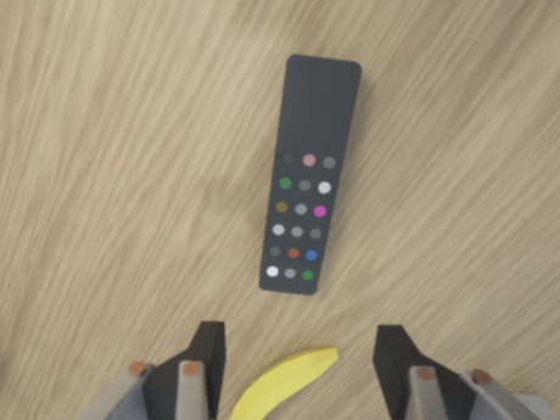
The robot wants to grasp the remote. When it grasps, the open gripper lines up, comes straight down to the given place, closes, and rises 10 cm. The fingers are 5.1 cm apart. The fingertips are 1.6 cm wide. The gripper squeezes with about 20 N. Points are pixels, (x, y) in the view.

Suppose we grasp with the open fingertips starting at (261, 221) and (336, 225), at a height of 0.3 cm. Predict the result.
It's held firmly, and lifts cleanly.
